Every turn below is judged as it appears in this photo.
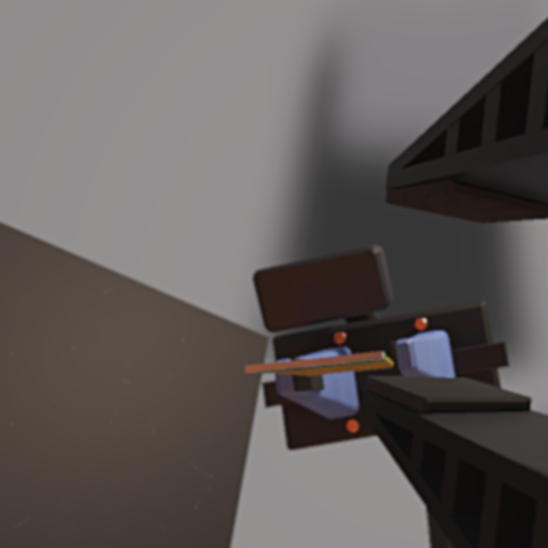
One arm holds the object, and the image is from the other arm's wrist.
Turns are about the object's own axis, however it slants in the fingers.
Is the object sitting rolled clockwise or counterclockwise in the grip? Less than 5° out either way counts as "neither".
neither
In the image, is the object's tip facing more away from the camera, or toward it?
toward
